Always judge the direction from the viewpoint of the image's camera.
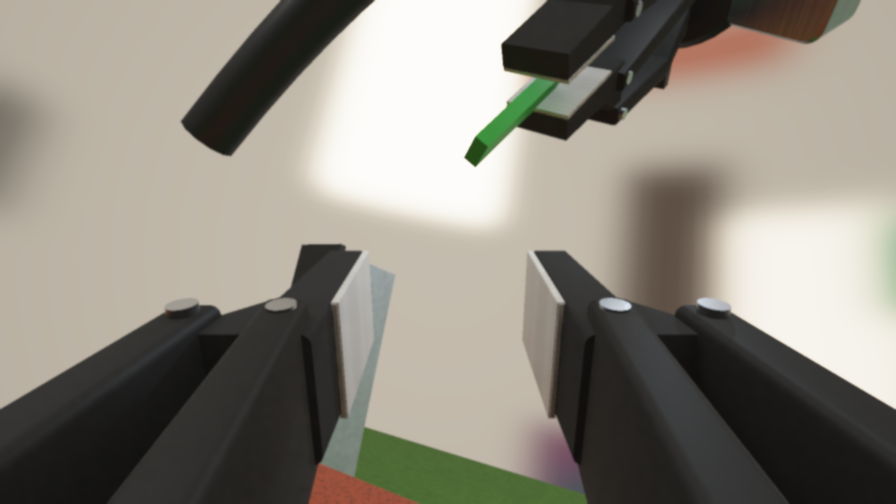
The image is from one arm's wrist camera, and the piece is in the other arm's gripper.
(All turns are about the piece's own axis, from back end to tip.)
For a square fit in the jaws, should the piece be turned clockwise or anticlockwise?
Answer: Anticlockwise
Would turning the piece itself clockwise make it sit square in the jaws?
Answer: No
